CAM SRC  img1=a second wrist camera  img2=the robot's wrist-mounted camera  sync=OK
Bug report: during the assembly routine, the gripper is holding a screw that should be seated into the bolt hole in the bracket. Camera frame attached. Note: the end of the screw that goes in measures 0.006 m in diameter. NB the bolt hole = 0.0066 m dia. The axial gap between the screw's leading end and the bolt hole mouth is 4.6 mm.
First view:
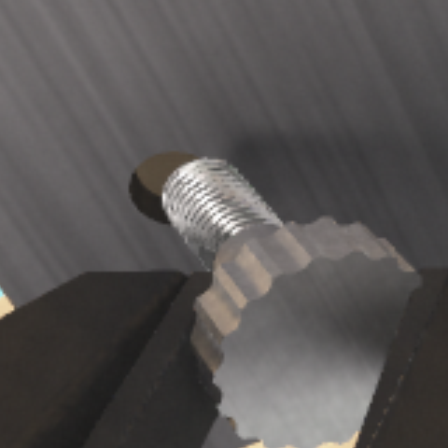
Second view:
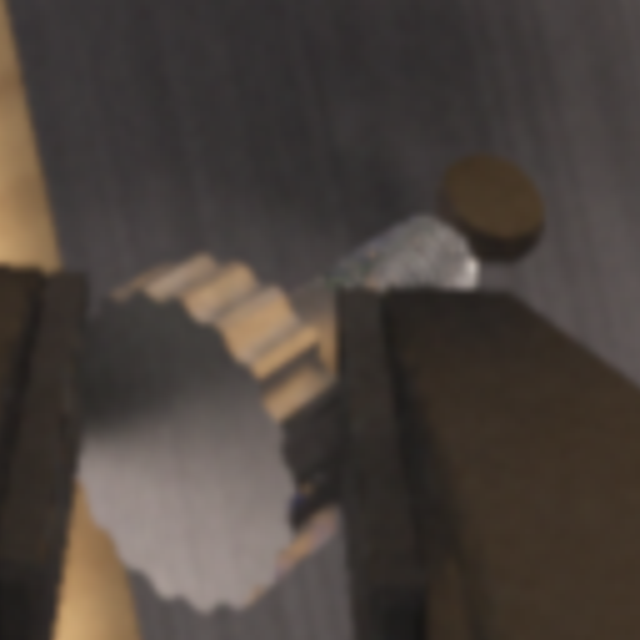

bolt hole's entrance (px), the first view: x=175, y=188
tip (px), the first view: x=201, y=192
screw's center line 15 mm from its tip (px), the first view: x=274, y=282
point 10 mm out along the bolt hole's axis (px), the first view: x=164, y=256
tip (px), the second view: x=434, y=268
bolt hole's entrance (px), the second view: x=489, y=209
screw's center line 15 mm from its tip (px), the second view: x=288, y=367
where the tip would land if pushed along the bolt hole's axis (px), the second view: x=447, y=234
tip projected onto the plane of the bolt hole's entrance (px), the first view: x=205, y=163
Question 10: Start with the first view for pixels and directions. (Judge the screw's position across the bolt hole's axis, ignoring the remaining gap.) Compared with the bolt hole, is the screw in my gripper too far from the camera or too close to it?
It's too close to the camera.
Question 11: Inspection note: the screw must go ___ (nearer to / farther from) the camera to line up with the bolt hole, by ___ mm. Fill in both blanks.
Farther from, 3 mm
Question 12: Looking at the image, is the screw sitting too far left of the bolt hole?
No
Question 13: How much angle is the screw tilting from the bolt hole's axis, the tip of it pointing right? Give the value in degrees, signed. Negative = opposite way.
-20
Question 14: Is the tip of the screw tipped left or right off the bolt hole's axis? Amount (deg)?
20 degrees left
